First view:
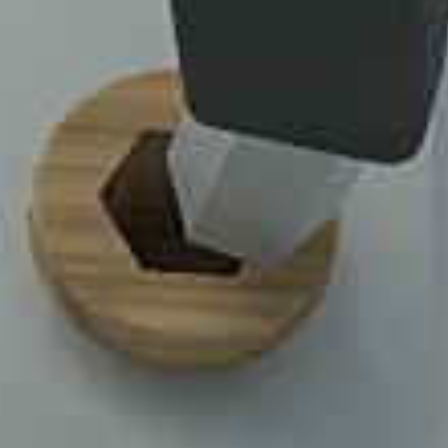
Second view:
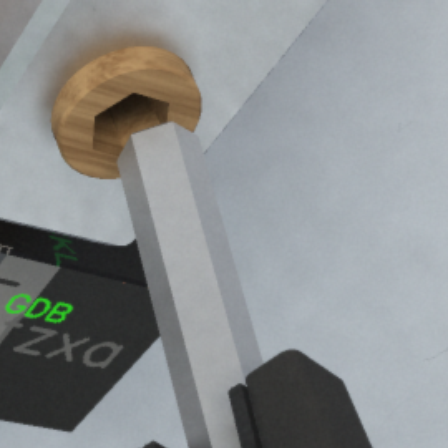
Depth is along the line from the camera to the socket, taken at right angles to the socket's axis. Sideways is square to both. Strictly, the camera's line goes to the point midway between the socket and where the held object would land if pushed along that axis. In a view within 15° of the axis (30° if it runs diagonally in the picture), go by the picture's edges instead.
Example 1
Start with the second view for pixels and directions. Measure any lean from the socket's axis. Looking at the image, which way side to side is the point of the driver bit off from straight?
Right
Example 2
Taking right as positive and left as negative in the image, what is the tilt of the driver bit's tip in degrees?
6°
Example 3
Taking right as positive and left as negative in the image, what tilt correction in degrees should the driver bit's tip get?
-6°
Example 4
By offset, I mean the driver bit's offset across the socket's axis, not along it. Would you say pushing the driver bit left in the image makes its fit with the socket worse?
No
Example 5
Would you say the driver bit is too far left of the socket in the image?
No
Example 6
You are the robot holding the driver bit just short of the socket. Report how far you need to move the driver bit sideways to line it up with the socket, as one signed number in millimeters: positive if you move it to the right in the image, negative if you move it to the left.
-1.9 mm
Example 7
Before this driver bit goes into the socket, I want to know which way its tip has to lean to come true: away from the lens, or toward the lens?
Away from the lens
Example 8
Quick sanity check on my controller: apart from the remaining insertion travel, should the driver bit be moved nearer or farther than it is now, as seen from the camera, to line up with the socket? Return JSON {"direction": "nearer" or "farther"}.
{"direction": "nearer"}
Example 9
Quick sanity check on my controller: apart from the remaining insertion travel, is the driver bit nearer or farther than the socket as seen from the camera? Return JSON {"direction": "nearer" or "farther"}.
{"direction": "farther"}
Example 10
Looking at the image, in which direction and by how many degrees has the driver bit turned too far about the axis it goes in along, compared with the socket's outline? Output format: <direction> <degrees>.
clockwise 14
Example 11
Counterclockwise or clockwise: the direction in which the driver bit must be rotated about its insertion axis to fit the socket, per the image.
counterclockwise
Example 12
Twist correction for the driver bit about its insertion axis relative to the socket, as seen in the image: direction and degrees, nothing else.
counterclockwise 14°
